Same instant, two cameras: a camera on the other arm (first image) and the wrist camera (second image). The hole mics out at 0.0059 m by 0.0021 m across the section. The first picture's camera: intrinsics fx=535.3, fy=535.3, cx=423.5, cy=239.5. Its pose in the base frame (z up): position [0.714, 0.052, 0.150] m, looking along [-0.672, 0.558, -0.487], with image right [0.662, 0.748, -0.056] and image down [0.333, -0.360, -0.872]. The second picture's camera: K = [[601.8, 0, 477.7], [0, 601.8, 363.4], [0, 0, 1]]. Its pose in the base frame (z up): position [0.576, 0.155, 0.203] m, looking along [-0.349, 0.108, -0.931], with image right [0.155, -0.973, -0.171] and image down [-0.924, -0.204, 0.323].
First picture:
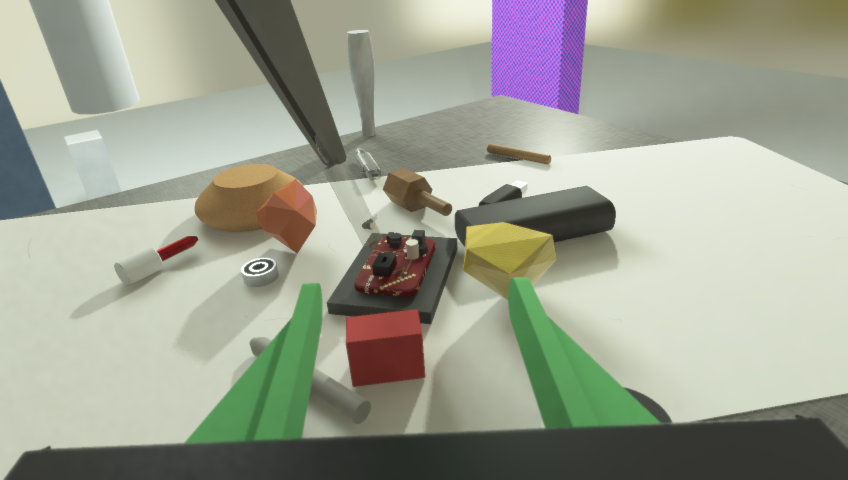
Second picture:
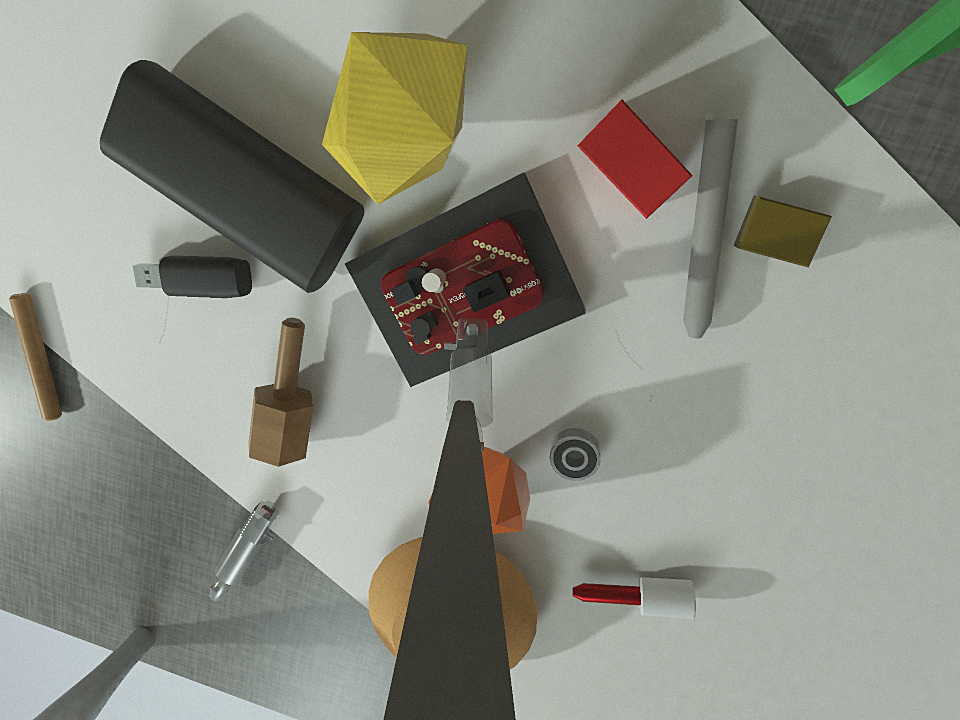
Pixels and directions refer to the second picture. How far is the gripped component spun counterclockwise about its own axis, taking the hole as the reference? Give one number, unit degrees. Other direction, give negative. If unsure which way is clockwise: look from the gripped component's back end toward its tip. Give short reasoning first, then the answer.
Across its tip, its midline runs from [466, 320] to [479, 321]
Matched to the hole, that would run from [466, 323] to [478, 318]
So it's rolled about 30° clockwise
=> -30

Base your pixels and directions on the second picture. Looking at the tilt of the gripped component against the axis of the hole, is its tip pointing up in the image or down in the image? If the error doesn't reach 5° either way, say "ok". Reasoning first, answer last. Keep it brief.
Tip at [472, 320]
30 mm back along its center line: [470, 378]
If it were straight, that would be at [453, 348]
The difference has a component of 31.3 px down in the image
At about 3.38 px/mm, that's 31.3 / 3.38 = 9.3 mm
Its back end leans asin(9.3 / 30) = 18° that way, so its tip points up in the image
=> up

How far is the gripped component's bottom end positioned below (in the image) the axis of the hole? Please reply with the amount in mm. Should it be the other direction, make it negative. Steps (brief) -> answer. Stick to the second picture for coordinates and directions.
Tip at [472, 320], hole at [485, 292]
Gap along the axis ≈ 1.1 mm
Pushed straight in, it lands at [473, 319]
Its miss has a component of 27.5 px down in the image
Scale that way ≈ 3.03 px/mm
Offset = 27.5 / 3.03 = 9.1 mm
=> 9.1

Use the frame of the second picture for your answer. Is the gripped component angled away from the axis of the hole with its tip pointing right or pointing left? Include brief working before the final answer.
Tip at [472, 320]
30 mm back along its center line: [470, 378]
If it were straight, that would be at [453, 348]
The difference has a component of 16.1 px right
At about 3.51 px/mm, that's 16.1 / 3.51 = 4.6 mm
Its back end leans asin(4.6 / 30) = 9° that way, so its tip points left
=> left
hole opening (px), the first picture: [384, 259]
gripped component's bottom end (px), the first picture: [376, 248]
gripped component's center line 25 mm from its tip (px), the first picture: [354, 205]
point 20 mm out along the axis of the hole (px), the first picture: [380, 222]
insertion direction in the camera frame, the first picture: [0.06, 0.87, 0.49]
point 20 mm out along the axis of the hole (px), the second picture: [474, 307]
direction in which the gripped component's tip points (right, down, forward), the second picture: [0.01, -0.60, 0.80]
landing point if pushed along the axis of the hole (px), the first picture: [376, 250]
